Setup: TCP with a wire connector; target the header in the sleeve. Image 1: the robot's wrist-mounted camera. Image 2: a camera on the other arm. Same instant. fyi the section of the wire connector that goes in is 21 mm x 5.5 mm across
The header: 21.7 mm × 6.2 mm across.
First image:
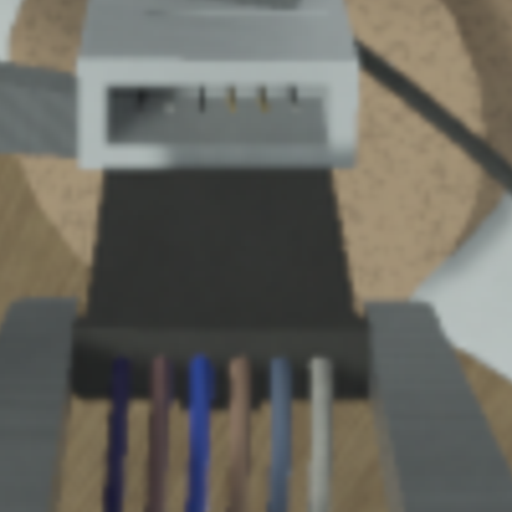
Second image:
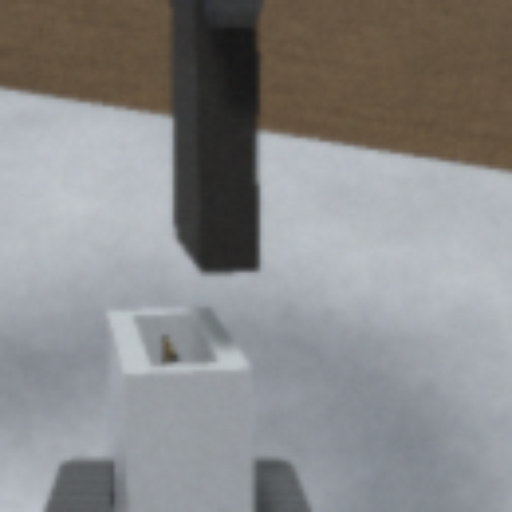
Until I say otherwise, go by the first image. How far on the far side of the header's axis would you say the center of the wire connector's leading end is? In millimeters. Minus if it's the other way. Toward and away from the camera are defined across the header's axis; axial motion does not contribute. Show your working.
The first image: leading end at (217, 192), header at (217, 115)
The second image: leading end at (214, 254), header at (172, 337)
Let g be the gap along the axis, d the offset away from the first image's camera, and s the offset to the right in the first image
s ≈ -0.2 mm
In the first image it looks 7.0 mm out along the axis: 0.39 g + 0.92 d = 7.0
In the second image it looks 7.9 mm out along the axis: 0.97 g + 0.03 d + 0.22 s = 7.9
Solving: g = 8.1 mm, d = 4.2 mm
Answer: 4.2
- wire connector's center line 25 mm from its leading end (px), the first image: (220, 333)
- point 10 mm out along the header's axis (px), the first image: (218, 159)
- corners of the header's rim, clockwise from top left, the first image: (104, 84), (331, 85), (329, 145), (105, 144)
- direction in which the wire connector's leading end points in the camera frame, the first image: [0.00, -0.22, 0.98]
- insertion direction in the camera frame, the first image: [0.00, -0.22, 0.98]
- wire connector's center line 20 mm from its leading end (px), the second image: (210, 49)
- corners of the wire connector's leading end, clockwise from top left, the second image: (174, 239), (226, 237), (260, 272), (199, 274)
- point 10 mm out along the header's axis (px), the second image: (170, 235)
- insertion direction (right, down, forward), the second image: [0.02, 1.00, 0.04]
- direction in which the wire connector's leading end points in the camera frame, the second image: [0.02, 1.00, 0.04]
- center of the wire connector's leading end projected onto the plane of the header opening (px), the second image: (215, 335)
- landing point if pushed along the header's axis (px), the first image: (216, 156)
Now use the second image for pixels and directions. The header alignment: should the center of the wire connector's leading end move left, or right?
left
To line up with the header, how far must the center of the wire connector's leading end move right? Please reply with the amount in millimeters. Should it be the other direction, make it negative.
-4.2
